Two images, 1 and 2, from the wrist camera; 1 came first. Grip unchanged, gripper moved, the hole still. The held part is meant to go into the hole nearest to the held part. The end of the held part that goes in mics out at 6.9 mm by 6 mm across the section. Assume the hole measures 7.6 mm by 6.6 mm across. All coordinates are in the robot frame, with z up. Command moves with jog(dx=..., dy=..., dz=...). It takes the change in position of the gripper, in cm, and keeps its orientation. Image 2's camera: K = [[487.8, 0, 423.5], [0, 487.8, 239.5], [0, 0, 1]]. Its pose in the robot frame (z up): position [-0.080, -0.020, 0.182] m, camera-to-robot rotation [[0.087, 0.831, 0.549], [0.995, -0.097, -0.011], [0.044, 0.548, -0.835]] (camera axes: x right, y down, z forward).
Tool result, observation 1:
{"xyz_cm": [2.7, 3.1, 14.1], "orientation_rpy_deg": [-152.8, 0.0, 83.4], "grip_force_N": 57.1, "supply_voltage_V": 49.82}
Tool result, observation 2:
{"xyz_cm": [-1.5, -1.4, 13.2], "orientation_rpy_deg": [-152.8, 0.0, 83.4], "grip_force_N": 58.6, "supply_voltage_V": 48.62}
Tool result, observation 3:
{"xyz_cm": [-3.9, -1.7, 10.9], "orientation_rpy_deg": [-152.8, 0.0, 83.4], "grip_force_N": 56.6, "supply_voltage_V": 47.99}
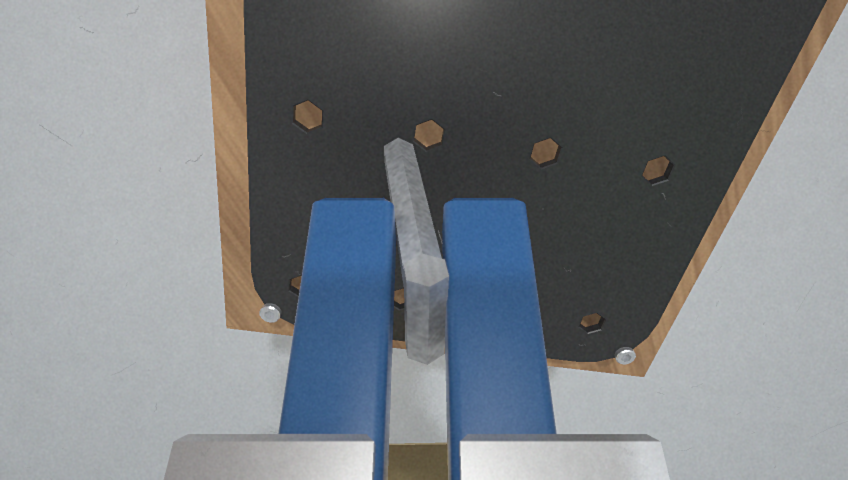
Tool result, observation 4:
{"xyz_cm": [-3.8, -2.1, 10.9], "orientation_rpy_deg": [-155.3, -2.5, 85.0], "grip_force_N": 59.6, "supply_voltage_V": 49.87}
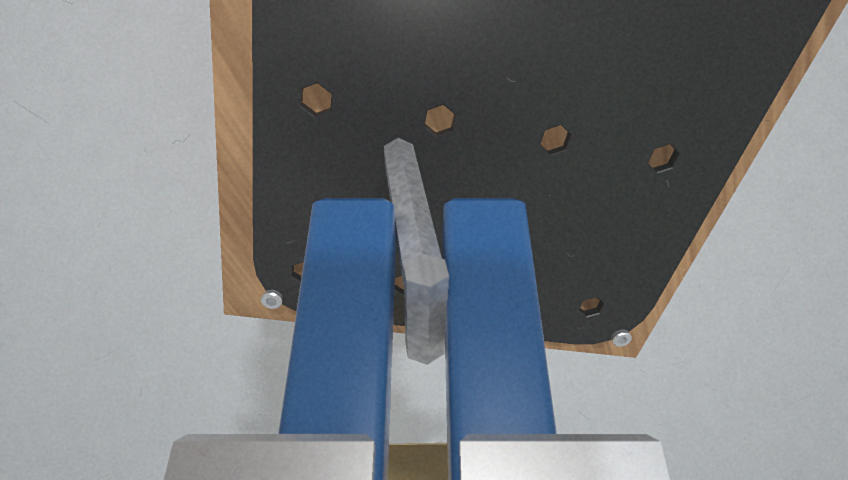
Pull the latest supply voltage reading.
49.87 V
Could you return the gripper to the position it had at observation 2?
jog(dx=2.3, dy=0.7, dz=2.3)
